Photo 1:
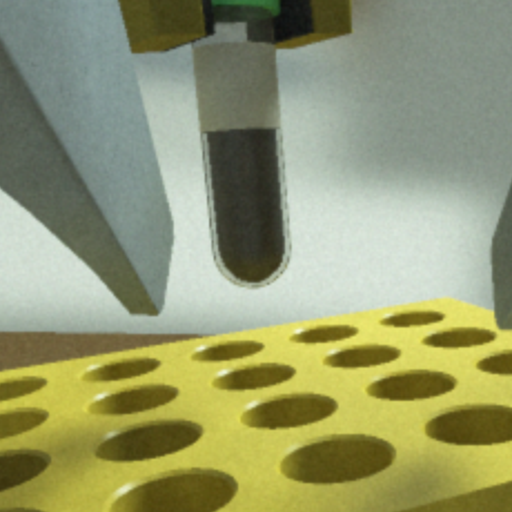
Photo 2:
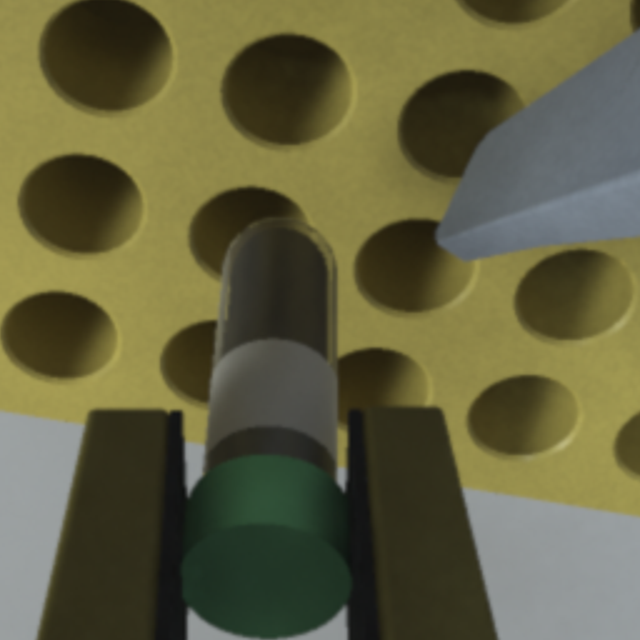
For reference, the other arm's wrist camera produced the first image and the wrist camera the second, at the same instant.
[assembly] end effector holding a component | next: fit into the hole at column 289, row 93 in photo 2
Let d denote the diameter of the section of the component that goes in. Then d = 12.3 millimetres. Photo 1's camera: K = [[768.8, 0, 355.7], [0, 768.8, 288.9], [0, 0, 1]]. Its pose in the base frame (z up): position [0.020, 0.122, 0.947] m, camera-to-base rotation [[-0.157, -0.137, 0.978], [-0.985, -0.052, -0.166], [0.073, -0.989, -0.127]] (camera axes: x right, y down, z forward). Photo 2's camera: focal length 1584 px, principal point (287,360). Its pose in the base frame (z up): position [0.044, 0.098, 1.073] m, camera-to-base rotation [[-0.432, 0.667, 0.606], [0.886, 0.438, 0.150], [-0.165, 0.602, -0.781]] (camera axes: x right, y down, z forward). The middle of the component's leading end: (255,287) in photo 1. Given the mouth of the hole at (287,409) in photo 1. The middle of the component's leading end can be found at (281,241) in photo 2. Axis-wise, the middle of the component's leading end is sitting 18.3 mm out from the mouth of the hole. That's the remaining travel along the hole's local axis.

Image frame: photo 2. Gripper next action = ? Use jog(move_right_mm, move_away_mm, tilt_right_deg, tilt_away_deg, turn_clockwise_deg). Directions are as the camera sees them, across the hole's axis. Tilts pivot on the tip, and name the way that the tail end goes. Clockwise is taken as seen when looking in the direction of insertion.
jog(0.6, -7.8, 1, -1, 0)
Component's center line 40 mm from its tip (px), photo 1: (231,23)
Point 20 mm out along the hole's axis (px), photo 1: (274,282)
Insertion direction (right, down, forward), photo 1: [0.08, 0.98, 0.19]
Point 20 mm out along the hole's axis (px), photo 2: (288,190)
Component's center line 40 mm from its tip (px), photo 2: (268,503)
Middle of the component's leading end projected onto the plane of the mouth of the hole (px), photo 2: (283,151)
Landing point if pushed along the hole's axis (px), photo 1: (267,397)

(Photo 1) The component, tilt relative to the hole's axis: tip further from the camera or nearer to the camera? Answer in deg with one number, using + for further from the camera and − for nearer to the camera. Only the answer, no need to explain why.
-1
